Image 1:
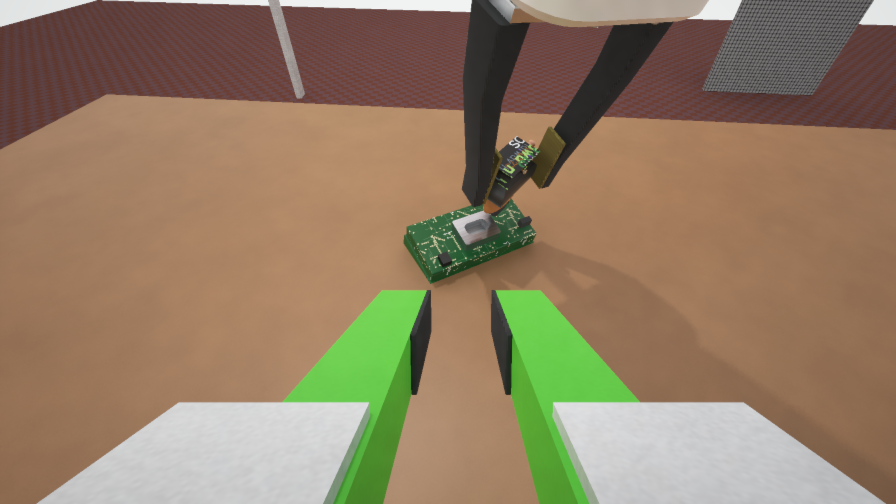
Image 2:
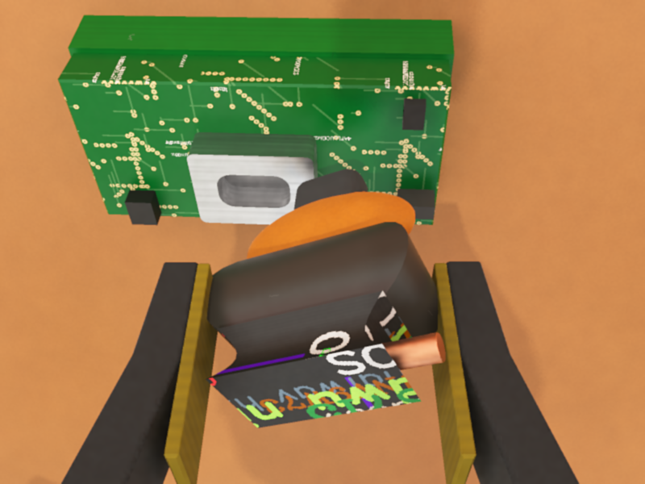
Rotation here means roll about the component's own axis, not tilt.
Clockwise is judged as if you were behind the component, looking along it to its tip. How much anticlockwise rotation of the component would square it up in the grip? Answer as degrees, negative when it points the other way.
-25

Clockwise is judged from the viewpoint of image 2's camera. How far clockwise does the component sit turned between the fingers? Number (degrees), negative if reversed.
-25

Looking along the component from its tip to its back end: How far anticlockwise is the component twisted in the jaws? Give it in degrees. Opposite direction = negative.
-25

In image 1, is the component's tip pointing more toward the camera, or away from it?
Away
